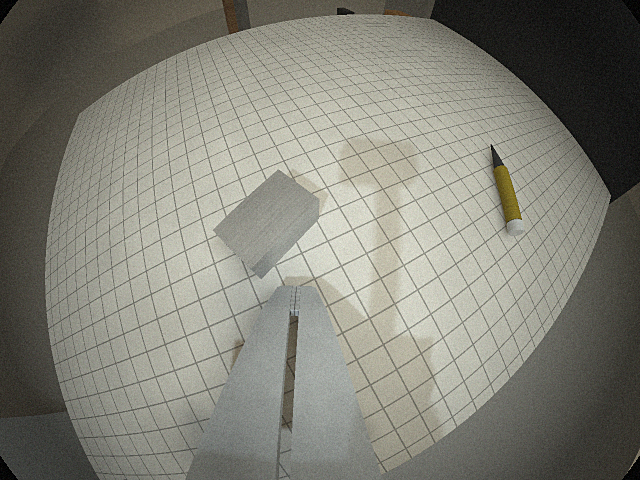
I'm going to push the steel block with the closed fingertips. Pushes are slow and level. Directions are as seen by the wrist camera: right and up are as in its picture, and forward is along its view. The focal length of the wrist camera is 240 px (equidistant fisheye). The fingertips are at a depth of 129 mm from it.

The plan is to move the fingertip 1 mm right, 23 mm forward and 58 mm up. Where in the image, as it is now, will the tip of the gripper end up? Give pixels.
[302, 190]

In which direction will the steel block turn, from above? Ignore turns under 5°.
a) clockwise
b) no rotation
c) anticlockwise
c

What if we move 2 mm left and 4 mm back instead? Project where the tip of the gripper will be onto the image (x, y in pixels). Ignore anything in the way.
[293, 289]

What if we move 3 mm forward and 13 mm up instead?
[297, 263]

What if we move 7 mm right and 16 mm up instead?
[309, 258]
